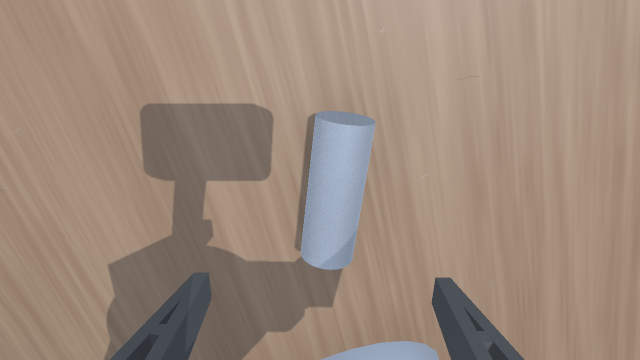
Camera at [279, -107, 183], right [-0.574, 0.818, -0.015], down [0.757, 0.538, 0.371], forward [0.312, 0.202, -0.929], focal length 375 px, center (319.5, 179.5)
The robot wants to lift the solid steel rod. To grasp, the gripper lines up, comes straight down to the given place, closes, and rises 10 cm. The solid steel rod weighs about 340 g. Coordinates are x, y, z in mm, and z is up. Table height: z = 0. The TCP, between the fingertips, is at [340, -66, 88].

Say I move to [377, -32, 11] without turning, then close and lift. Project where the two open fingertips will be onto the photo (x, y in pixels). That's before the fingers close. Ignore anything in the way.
[272, 272] and [398, 275]

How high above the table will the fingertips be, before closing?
11 mm

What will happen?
The fingers miss it, and close on air.
